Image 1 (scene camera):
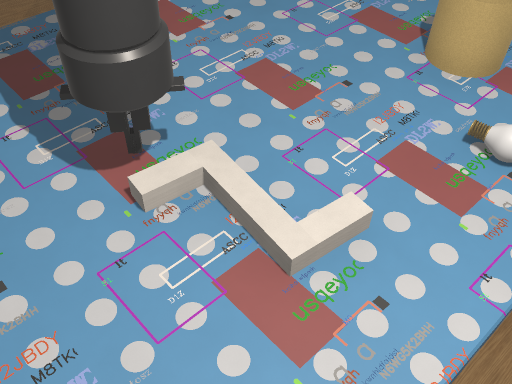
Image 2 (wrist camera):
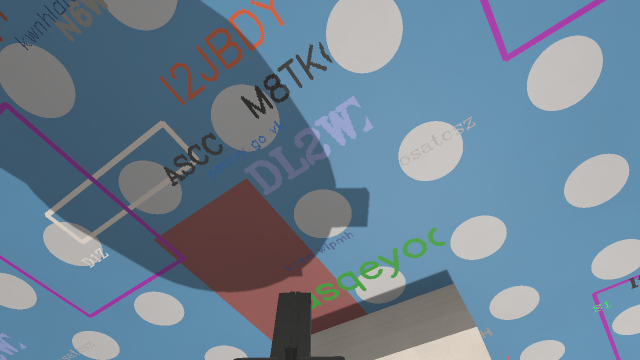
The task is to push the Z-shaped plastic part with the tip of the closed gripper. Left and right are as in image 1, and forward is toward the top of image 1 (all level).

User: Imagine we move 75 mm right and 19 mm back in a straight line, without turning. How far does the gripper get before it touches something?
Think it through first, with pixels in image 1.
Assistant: Path of the gripper's tip: [135, 150] to [214, 165]
Height above the table: 13 mm to 13 mm
After 39 mm, a finger hits the Z-shaped plastic part at [181, 153].
Answer: About 39 mm
